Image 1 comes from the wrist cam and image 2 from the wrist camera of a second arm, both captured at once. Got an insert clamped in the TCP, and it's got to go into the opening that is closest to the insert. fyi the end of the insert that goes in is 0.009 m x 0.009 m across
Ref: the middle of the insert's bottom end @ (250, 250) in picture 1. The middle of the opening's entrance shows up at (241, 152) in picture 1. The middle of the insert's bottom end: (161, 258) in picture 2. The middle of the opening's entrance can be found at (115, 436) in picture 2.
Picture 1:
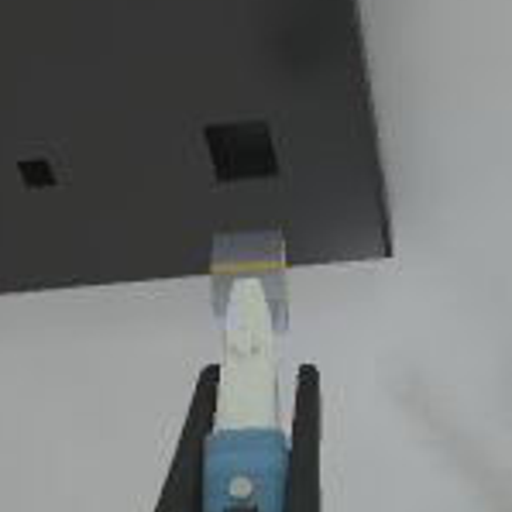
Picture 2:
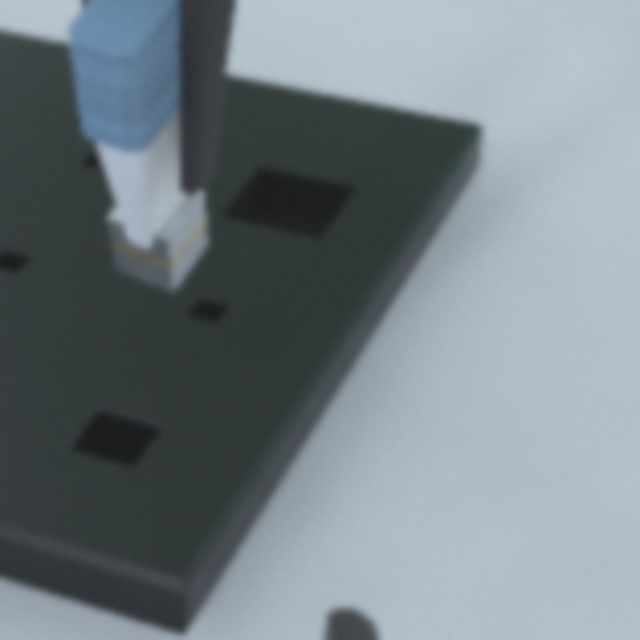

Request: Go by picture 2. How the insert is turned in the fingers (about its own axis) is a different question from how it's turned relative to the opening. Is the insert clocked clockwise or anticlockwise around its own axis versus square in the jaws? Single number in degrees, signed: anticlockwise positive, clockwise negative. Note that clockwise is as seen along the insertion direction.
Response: -0.7
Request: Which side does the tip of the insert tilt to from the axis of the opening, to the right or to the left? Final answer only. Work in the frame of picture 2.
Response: Right
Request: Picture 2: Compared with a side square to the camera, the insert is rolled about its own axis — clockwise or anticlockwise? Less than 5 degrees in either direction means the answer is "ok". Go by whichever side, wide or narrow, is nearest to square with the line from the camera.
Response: Clockwise
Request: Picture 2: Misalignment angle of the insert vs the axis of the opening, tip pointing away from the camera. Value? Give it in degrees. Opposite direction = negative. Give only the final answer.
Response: 17.4
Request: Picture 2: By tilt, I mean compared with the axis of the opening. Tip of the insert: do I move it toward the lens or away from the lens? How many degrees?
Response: Toward the lens, 17.4°
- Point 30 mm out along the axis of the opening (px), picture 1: (214, 265)
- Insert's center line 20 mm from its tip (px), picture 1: (250, 379)
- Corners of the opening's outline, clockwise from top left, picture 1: (202, 127), (265, 120), (278, 175), (218, 181)
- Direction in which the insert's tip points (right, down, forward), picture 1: [-0.08, -0.85, 0.53]
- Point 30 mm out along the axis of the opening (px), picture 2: (114, 262)
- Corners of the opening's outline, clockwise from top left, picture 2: (98, 408), (162, 425), (133, 466), (68, 447)
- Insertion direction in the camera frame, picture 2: [0.05, 0.77, 0.64]
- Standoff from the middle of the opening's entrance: 30.7 mm
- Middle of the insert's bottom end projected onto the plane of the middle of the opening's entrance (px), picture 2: (159, 437)
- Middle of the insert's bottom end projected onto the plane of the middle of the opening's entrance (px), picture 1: (273, 135)
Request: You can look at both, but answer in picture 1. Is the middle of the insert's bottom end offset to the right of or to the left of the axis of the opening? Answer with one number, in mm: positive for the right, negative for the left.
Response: 4.4
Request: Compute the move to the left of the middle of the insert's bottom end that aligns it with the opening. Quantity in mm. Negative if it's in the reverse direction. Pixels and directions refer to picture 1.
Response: 4.4
